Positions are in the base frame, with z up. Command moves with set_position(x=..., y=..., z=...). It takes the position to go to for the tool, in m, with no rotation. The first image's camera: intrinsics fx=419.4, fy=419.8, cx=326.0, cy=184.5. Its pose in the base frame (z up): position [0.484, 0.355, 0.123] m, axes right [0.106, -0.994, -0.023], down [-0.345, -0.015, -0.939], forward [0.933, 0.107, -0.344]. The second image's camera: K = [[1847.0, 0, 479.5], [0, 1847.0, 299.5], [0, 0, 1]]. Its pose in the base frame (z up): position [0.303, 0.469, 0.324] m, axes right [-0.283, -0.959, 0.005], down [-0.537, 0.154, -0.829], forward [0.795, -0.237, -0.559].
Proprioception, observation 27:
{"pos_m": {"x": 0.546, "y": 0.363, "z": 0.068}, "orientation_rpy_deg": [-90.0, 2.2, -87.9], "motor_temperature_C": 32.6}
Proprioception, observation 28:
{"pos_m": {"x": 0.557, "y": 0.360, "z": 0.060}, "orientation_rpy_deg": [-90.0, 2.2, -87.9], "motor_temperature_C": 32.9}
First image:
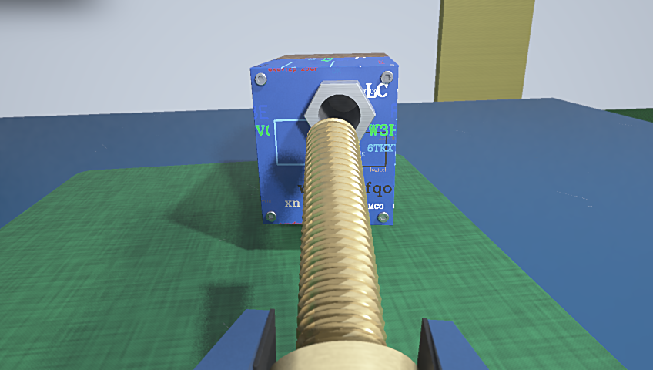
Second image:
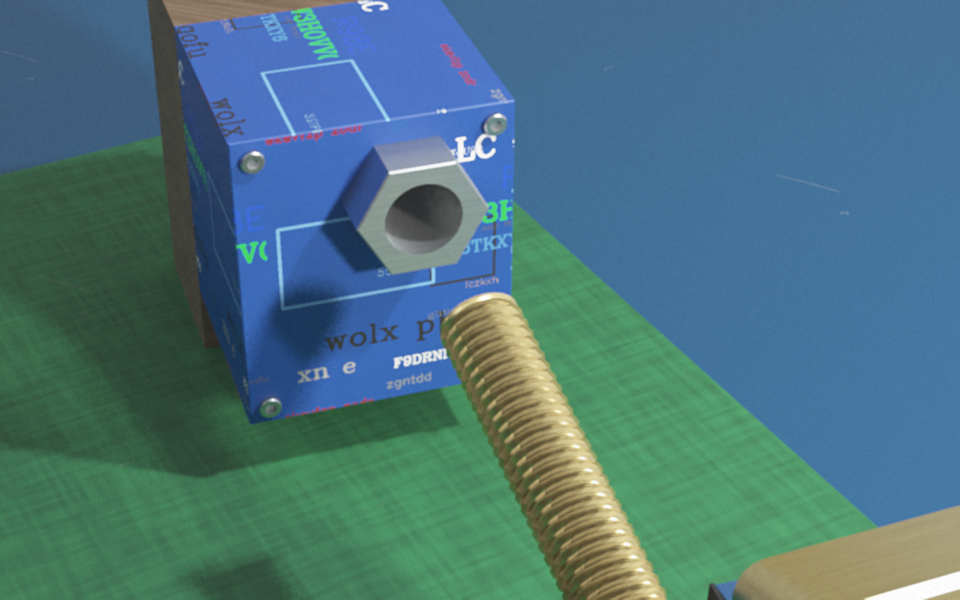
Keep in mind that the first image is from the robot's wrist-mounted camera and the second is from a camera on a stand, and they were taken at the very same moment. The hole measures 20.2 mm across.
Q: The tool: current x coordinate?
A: 0.557
